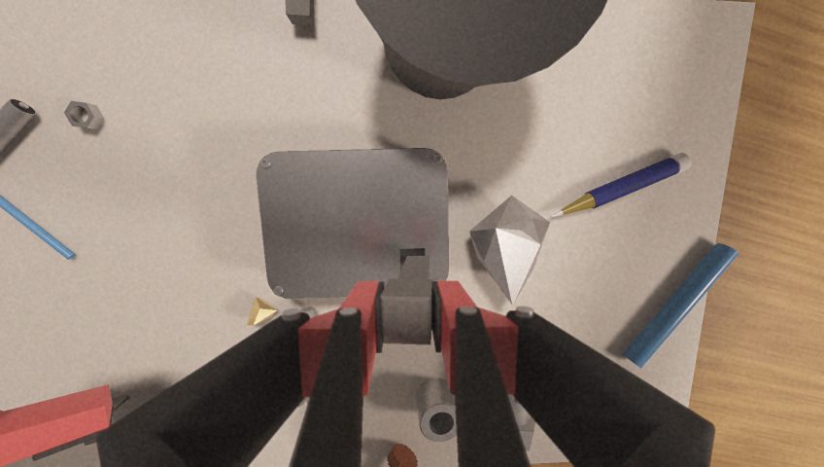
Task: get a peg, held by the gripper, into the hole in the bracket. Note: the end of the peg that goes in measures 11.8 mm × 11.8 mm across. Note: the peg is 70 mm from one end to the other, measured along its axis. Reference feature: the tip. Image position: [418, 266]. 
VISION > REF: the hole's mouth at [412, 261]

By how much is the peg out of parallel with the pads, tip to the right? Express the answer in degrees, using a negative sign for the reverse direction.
5
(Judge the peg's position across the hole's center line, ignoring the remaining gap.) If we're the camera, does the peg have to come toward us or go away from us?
toward us
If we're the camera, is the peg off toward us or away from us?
away from us
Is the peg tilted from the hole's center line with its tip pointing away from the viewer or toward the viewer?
Away
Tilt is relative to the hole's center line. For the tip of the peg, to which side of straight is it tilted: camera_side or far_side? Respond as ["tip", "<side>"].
["tip", "far_side"]
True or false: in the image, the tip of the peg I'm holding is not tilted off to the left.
True
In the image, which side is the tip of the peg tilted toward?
Right
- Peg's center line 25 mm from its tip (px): [415, 280]
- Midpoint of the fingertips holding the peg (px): [408, 305]
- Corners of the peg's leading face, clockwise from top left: [407, 255], [429, 255], [429, 277], [407, 277]
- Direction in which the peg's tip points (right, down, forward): [0.08, -0.16, 0.98]
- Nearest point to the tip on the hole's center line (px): [413, 262]
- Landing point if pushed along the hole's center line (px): [418, 265]
